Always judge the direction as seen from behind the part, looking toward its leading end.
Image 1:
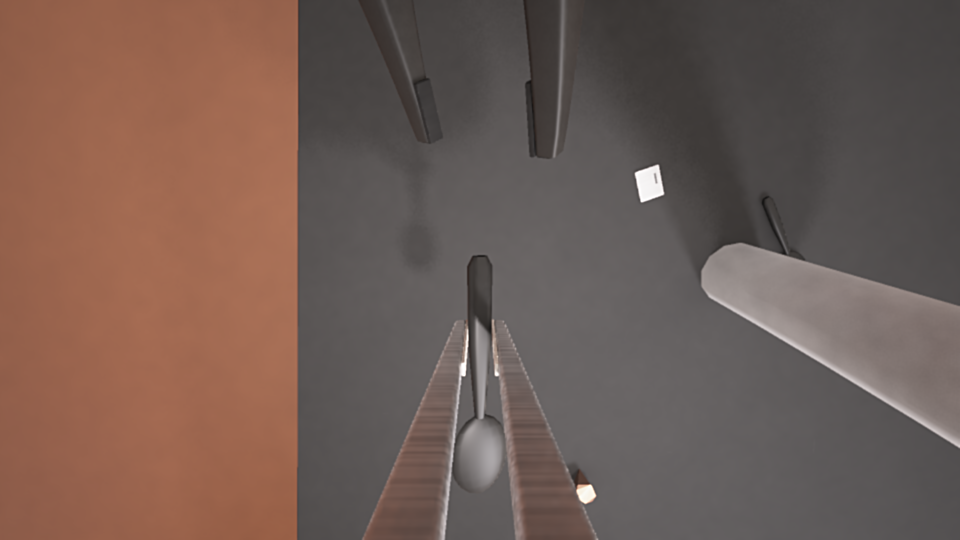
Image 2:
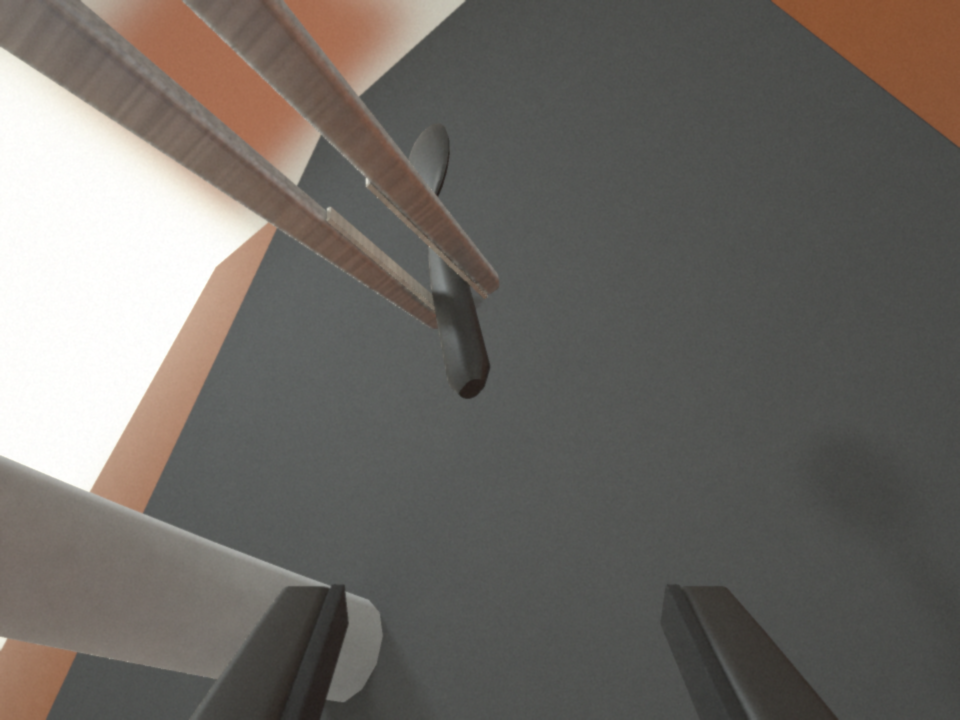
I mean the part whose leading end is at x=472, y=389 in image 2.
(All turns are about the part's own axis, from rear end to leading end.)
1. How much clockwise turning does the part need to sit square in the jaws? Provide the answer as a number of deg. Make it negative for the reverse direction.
-19
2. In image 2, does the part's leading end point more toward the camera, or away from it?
Toward
